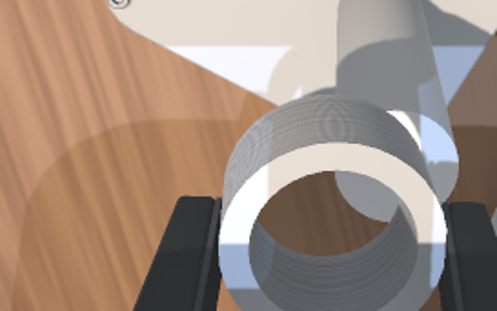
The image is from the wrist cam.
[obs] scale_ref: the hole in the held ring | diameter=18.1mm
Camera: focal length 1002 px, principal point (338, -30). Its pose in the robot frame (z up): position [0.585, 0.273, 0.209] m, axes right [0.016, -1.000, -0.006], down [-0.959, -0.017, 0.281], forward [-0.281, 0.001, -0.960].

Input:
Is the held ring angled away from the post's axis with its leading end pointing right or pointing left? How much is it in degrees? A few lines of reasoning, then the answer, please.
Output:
Leading end at (325, 188)
10 mm back along its center line: (331, 231)
If it were straight, that would be at (324, 233)
The difference has a component of 7.4 px right
At about 9.12 px/mm, that's 7.4 / 9.12 = 0.8 mm
Its back end leans asin(0.8 / 10) = 5° that way, so its leading end points left
So: Left, 5°
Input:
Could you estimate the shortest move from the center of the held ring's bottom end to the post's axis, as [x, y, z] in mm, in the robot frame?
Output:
[-4.8, -9.3, 0.0]
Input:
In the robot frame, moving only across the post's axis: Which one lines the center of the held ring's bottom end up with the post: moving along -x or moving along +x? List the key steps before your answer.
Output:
Move right ≈ 9.0 mm, along [0.06, -1.00, 0.00]
Move to the far side ≈ 5.3 mm, along [-1.00, -0.06, 0.00]
x: 9.0 × 0.06 + 5.3 × -1.0 = -4.8 mm
So: -x
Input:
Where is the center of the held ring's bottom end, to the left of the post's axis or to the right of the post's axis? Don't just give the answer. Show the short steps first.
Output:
Leading end at (325, 188), post at (396, 167)
Gap along the axis ≈ 14.9 mm
Pushed straight on, it lands at (327, 134)
Its miss has a component of 67.2 px left
Scale that way ≈ 7.46 px/mm
Offset = 67.2 / 7.46 = 9.0 mm
So: Left
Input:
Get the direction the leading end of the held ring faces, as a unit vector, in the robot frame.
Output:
[-0.03, 0.08, -1.00]
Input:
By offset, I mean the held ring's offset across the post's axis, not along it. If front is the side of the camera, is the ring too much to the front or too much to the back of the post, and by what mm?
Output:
Too much to the front, 5.3 mm.
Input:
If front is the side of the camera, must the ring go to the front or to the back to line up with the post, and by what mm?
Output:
To the back, 5.3 mm.
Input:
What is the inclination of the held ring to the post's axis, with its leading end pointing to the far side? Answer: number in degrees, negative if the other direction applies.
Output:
1
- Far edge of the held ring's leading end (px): (330, 278)
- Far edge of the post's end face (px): (397, 222)
